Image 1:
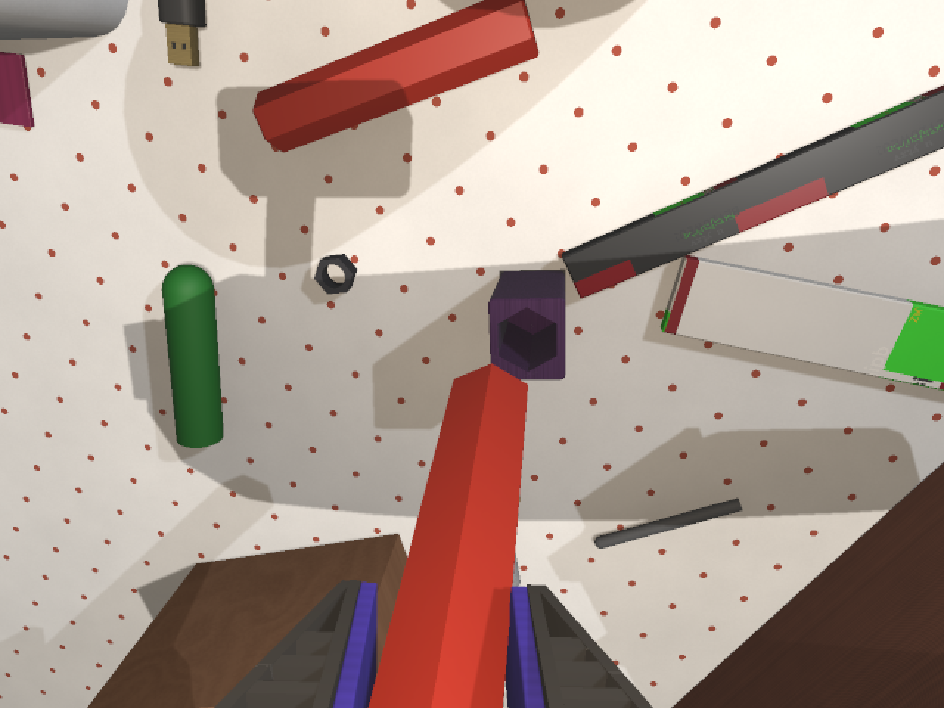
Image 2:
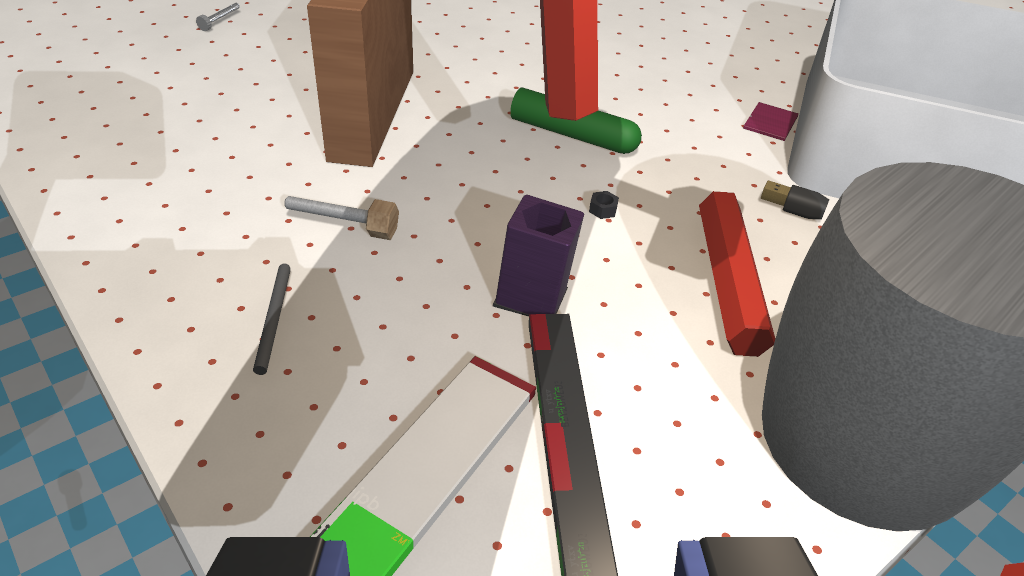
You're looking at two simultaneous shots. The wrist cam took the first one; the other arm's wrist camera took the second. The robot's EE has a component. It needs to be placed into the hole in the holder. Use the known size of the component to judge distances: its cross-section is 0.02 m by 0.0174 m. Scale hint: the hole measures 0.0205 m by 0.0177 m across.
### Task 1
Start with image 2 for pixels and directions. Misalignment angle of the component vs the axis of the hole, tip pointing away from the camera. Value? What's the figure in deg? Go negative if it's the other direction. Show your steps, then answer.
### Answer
If it were straight, the component would be seen about 60° from end-on
It's seen about 62° from end-on
Its rear end leans 62 - 60 = 2° away from the camera, so its tip points towards the camera
=> -2
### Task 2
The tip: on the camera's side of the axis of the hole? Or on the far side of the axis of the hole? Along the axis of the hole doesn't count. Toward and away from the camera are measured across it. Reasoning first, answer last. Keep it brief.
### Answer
Image 2: tip at x=571, y=108, hole at x=546, y=218
Image 1: tip at x=490, y=397, hole at x=527, y=340
Let g be the gap along the axis, d the offset away from image 2's camera, and s the offset to the right in image 2
s ≈ 1.0 mm
In image 2 it looks 40.0 mm out along the axis: 0.78 g + 0.62 d = 40.0
In image 1 it looks -6.3 mm across the axis (right is positive): -0.94 d - 0.34 s = -6.3
Solving: g = 46.2 mm, d = 6.3 mm
=> far side
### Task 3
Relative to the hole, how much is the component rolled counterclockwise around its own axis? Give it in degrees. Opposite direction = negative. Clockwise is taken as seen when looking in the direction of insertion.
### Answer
-5
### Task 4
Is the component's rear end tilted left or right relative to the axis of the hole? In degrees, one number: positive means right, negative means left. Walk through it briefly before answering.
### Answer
Tip at x=571, y=108
30 mm back along its center line: x=568, y=27
If it were straight, that would be at x=587, y=30
The difference has a component of 18.9 px left
At about 3.02 px/mm, that's 18.9 / 3.02 = 6.3 mm
Its rear end leans asin(6.3 / 30) = 12° that way, so its tip points right
=> -12
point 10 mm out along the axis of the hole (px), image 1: x=525, y=350
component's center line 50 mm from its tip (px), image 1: x=463, y=561
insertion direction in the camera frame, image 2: [-0.13, 0.71, 0.69]
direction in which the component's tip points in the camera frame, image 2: [0.08, 0.76, 0.64]
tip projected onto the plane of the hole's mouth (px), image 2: x=551, y=209
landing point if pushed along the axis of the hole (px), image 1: x=506, y=340
